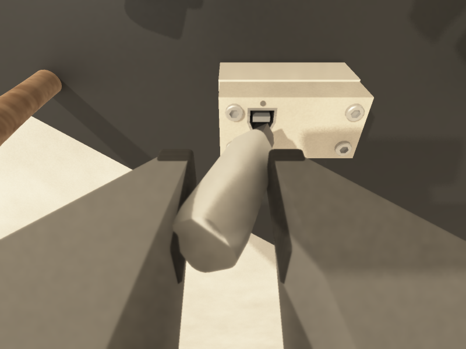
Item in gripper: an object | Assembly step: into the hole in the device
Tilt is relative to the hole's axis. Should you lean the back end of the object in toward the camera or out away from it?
away

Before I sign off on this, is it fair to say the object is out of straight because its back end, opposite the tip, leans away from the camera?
No

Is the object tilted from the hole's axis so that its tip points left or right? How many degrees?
14° right

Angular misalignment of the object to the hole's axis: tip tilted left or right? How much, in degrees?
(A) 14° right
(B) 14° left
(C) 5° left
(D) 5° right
A

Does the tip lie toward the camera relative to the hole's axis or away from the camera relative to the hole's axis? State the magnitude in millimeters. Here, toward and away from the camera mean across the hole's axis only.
0.5 mm toward

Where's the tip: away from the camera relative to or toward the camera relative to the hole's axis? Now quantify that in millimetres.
0.5 mm toward
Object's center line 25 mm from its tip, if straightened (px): (269, 188)

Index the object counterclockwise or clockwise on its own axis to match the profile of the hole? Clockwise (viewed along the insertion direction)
Clockwise

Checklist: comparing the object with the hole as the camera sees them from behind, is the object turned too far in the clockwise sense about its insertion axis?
No
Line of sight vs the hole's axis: 30°
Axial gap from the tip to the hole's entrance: 11.9 mm
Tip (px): (261, 137)
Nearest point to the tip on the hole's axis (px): (264, 137)
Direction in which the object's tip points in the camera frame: [0.29, -0.46, 0.84]
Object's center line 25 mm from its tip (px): (243, 171)
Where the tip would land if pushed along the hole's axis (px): (259, 119)
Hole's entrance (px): (261, 120)
